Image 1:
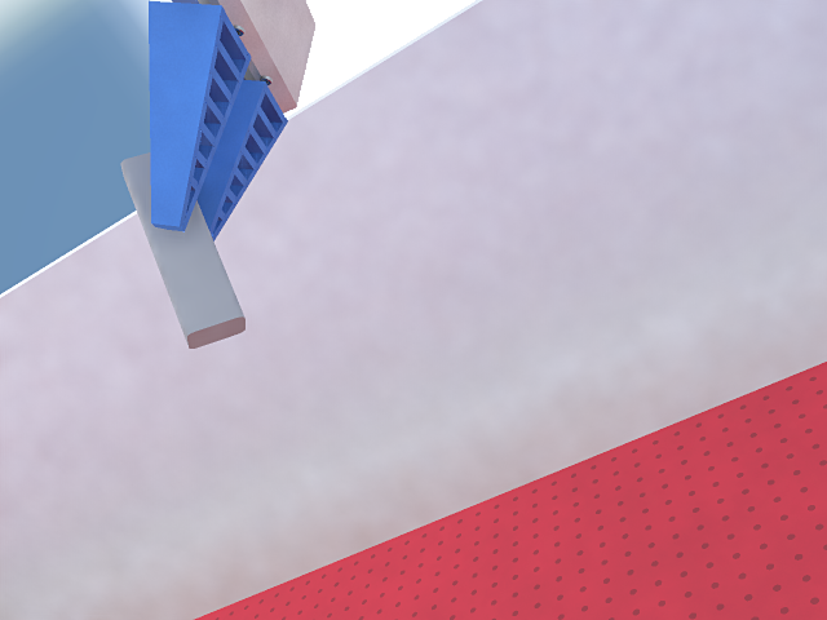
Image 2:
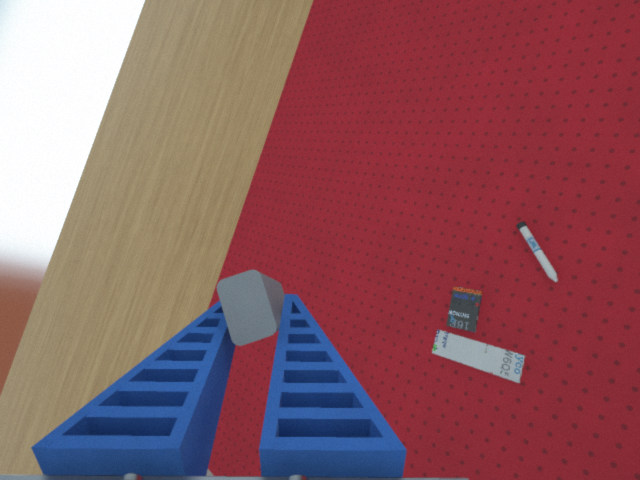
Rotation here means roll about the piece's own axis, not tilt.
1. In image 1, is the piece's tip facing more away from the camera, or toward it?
Toward
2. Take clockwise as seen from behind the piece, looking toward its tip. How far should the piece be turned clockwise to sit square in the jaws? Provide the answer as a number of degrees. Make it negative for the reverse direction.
+19
